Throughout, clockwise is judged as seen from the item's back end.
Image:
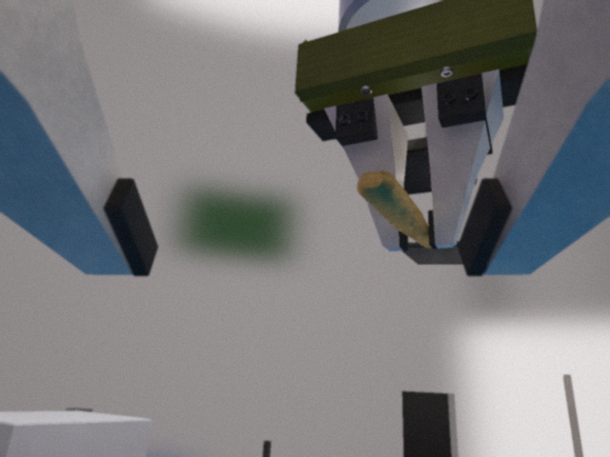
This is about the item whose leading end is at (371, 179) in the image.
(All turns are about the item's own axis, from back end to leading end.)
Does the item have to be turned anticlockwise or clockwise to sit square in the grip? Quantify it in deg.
3 degrees clockwise
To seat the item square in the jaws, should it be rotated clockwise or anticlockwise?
Clockwise
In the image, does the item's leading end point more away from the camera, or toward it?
Toward
